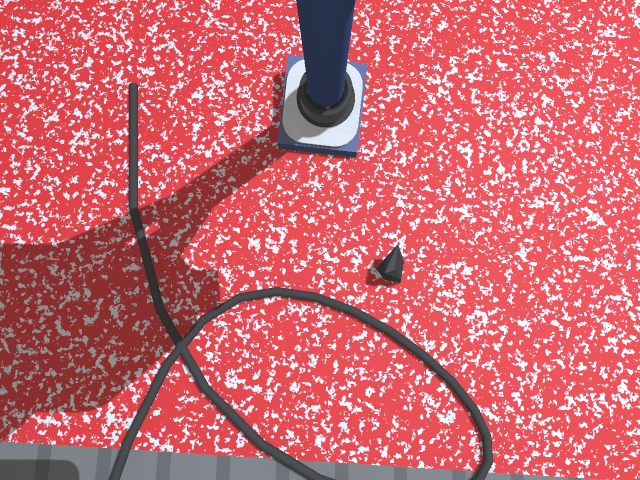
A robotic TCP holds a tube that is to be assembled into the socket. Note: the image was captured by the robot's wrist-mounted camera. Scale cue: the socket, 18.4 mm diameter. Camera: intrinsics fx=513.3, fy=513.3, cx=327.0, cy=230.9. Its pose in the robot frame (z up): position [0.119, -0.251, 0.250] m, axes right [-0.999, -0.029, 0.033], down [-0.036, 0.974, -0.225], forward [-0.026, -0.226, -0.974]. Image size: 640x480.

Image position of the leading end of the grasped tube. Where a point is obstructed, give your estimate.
(325, 88)
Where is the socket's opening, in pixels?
(325, 89)
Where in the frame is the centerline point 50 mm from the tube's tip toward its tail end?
(325, 53)
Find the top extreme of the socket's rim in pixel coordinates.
(325, 69)
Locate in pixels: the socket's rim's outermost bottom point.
(325, 108)
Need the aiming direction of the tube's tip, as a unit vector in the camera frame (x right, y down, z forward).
[0.00, -0.02, 1.00]
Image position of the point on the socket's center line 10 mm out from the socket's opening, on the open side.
(326, 83)
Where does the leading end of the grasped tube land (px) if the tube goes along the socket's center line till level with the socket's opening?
(325, 88)
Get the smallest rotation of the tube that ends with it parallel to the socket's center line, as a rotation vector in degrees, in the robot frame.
[0, 0, 0]
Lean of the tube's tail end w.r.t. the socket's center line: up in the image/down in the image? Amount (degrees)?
0°
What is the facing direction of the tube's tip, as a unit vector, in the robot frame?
[-0.02, -0.24, -0.97]
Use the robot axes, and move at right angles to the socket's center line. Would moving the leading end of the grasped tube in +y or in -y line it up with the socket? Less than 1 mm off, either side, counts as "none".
none
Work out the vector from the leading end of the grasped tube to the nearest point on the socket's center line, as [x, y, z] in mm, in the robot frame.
[0.0, 0.2, 0.0]
